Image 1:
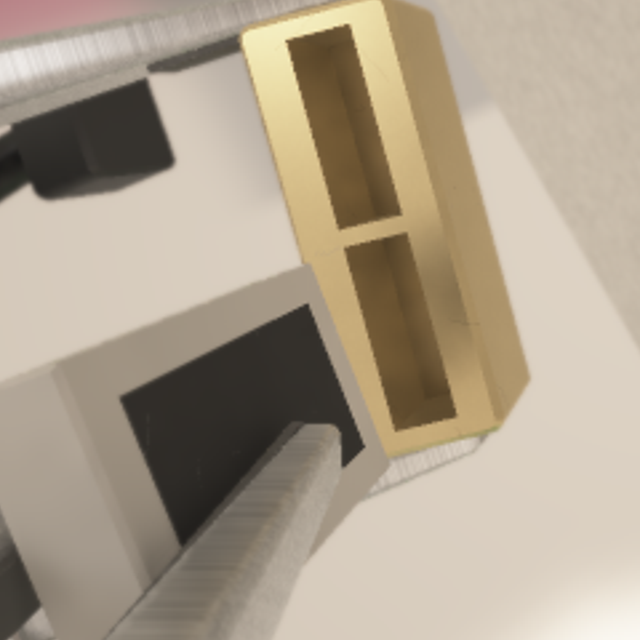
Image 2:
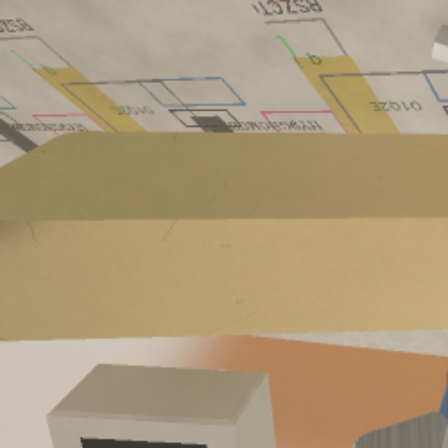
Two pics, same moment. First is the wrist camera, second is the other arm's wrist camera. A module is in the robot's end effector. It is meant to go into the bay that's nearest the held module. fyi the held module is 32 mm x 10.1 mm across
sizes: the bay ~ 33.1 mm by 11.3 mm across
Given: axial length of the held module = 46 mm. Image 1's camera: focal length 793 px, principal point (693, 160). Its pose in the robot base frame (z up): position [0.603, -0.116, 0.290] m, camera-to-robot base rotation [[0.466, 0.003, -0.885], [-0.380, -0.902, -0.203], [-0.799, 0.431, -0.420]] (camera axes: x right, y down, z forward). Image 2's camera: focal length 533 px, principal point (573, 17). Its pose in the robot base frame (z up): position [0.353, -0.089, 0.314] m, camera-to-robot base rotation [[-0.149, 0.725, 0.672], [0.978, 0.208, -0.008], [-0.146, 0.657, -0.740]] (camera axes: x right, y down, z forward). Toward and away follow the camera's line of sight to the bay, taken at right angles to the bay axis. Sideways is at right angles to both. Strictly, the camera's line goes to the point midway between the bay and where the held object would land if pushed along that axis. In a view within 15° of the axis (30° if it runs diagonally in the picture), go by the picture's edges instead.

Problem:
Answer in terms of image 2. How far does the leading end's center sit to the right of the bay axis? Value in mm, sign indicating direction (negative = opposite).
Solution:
-1.9
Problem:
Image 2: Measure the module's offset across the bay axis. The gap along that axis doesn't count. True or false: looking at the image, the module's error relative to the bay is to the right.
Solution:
False
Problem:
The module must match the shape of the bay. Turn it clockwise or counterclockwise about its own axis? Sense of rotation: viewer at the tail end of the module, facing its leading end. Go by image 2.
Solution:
Clockwise
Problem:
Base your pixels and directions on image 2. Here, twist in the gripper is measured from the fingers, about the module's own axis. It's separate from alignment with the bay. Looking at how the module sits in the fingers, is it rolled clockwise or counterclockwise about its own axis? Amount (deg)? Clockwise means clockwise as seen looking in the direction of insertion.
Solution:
21° counterclockwise
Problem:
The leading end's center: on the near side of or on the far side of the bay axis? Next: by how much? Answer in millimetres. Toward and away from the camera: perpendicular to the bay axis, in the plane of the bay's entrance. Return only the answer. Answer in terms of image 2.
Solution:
3.6 mm to the near side
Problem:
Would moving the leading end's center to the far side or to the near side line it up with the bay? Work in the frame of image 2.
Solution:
Far side
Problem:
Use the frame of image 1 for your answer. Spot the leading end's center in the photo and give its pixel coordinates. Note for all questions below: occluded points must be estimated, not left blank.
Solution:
(320, 375)
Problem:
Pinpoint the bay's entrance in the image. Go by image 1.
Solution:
(400, 332)
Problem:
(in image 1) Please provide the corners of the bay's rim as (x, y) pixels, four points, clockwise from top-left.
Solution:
(343, 247), (407, 231), (457, 417), (394, 432)
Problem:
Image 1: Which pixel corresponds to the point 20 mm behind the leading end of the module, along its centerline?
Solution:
(240, 431)
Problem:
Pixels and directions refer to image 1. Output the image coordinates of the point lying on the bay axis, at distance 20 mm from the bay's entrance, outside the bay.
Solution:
(348, 372)
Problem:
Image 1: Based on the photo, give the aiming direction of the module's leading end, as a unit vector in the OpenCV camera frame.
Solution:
[0.01, -0.07, 1.00]
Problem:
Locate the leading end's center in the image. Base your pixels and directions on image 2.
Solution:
(162, 390)
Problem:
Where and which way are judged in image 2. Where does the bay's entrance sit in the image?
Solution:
(157, 278)
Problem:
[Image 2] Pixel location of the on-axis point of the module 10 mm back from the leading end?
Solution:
(169, 433)
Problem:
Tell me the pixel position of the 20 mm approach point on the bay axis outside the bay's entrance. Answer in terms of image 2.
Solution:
(172, 369)
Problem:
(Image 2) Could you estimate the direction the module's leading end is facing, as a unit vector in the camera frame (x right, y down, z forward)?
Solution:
[0.05, -0.97, -0.25]
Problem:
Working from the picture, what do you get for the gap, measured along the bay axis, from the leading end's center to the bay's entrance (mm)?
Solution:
20.2
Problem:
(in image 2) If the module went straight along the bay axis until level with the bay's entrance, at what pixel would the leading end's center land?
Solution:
(145, 296)
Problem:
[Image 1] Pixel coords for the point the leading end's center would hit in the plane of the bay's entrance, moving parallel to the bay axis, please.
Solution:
(377, 335)
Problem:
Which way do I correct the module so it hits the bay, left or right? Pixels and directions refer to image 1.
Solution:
right
